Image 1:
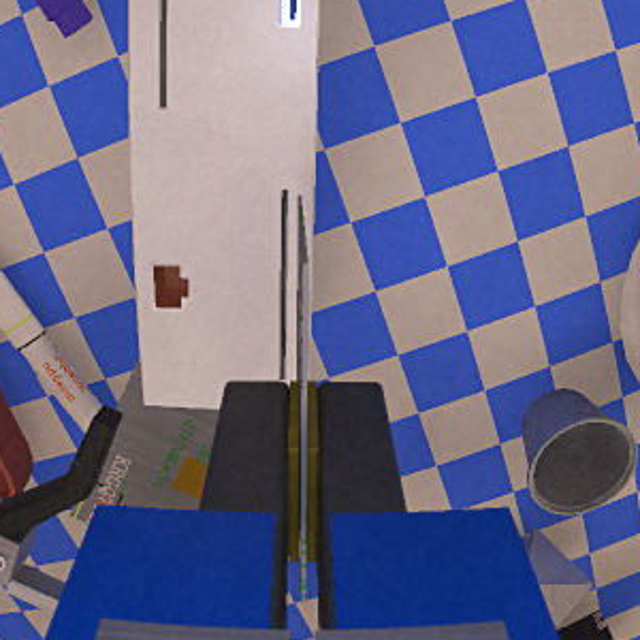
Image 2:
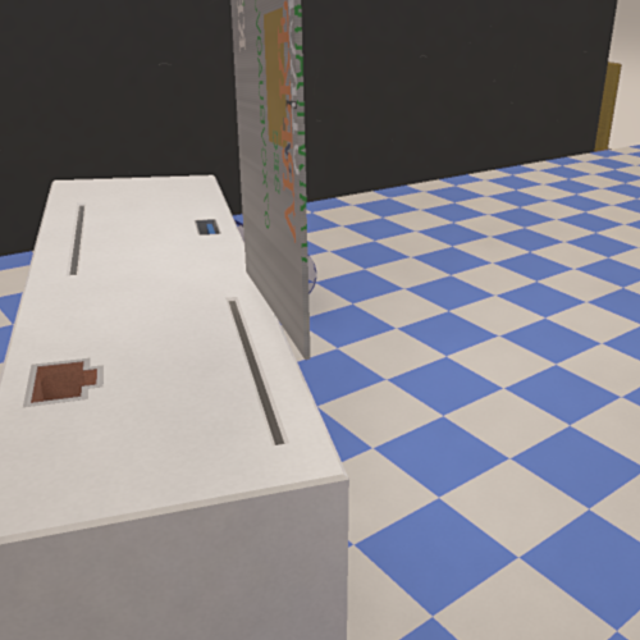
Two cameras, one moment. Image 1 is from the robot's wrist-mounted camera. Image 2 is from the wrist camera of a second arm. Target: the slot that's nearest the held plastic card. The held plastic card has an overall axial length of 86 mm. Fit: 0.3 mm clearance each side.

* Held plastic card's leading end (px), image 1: (298, 300)
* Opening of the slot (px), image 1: (283, 290)
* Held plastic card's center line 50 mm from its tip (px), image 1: (300, 367)
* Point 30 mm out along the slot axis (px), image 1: (279, 338)
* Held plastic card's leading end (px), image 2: (272, 308)
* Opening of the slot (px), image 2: (251, 358)
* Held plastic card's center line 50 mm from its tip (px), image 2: (259, 3)
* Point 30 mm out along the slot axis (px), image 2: (243, 195)
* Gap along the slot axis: 9.0 mm
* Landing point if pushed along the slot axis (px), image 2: (274, 353)
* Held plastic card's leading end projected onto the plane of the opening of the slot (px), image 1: (299, 288)
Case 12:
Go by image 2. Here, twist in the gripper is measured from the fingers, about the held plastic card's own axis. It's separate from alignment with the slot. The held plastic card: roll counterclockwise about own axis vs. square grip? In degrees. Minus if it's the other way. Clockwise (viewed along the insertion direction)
0
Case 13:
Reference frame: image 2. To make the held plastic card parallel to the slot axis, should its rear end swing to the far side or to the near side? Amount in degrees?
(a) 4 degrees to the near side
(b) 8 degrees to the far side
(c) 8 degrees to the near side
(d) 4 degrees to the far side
c
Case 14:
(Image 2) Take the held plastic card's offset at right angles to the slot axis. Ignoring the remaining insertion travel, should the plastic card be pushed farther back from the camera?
No.
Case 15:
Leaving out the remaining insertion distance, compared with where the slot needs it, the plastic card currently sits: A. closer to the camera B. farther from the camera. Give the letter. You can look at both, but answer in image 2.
B
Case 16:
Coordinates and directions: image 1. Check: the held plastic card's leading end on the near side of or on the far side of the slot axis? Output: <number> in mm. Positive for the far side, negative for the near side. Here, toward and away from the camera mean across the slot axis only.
-1.0
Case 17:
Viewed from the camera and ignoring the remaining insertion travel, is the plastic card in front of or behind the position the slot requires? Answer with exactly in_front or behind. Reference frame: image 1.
in_front
